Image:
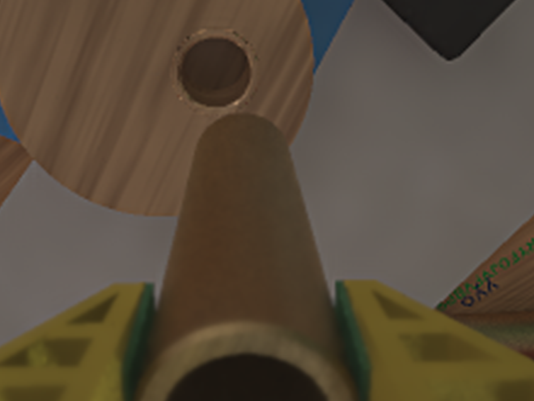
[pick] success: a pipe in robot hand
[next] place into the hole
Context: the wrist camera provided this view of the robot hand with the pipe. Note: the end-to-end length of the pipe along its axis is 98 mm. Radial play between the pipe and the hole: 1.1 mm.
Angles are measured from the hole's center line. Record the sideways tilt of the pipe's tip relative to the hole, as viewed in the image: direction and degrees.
Right, 2.5°
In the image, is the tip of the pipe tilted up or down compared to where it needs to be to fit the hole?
down
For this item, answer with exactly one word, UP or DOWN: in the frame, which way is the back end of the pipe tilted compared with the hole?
UP
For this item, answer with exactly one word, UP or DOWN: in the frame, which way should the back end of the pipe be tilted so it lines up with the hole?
DOWN
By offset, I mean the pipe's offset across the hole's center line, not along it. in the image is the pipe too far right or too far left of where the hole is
too far right
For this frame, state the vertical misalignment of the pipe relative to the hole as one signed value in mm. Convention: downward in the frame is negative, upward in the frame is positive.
-2.5 mm
